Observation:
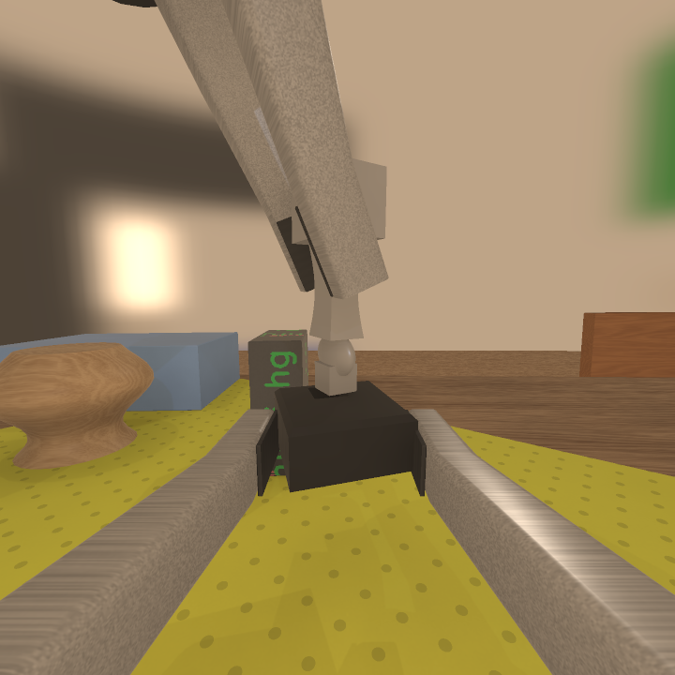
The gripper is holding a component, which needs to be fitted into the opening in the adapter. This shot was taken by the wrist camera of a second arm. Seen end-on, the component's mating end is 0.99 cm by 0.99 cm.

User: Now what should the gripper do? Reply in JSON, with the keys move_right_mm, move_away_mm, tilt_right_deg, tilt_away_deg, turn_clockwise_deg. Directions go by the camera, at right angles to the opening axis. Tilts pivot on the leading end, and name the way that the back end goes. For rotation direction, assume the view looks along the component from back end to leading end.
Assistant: {"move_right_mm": -2.5, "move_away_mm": -0.7, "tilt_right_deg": 0, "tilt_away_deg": -2, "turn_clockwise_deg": 14}

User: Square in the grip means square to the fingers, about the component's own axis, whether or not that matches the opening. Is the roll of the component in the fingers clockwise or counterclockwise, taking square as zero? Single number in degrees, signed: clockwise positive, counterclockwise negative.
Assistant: -10

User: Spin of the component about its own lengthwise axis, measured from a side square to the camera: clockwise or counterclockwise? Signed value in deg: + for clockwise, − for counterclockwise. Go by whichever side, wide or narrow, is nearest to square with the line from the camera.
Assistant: -30
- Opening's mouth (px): [327, 391]
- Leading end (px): [335, 389]
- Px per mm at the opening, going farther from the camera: 1.0
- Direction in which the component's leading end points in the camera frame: [-0.01, 0.99, 0.14]
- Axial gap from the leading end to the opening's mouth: 0.4 mm
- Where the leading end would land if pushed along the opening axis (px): [335, 390]
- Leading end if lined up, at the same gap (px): [327, 390]
